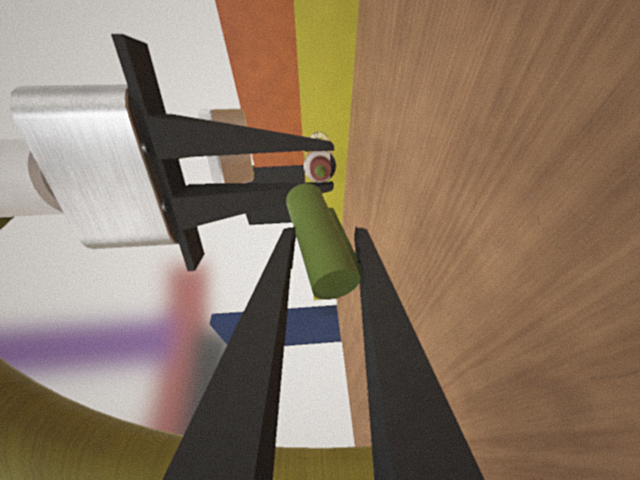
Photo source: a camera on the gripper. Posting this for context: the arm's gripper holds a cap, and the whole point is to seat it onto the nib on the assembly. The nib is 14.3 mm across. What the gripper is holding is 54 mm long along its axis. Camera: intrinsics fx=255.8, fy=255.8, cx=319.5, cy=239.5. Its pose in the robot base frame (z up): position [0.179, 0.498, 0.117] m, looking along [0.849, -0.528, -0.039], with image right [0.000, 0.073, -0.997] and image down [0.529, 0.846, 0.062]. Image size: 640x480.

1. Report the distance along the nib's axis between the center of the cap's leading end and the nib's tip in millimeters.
Can't tell exactly from nearly end-on: about 22 to 38 mm. A side view would settle it.
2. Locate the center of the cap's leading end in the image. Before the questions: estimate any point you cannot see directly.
(304, 199)
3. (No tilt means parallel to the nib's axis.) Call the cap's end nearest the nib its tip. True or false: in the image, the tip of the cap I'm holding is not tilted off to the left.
False
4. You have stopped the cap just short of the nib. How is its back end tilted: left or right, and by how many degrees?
Right, 15°
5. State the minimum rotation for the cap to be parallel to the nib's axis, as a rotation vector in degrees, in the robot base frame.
[13, 6, 18]
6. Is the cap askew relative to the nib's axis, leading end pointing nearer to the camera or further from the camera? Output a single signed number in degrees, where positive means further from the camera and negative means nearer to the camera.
-17
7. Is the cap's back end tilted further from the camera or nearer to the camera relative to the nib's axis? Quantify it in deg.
Further, 17 deg
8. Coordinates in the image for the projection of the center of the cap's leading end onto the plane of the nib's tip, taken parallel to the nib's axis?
(306, 184)
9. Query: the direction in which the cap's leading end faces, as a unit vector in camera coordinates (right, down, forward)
[-0.26, -0.69, 0.67]
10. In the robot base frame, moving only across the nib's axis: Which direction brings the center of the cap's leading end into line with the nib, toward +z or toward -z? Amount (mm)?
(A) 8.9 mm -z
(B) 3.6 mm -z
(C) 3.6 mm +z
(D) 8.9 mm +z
A
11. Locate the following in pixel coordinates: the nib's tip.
(320, 173)
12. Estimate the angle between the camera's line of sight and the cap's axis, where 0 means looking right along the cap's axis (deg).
38 deg
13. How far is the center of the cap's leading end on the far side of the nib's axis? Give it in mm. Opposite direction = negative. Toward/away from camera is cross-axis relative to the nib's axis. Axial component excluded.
6.9
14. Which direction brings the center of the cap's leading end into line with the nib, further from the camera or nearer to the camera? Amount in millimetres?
Nearer, 6.9 mm
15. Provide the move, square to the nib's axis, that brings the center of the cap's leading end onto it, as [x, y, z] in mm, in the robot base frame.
[-5.5, -2.6, -8.9]
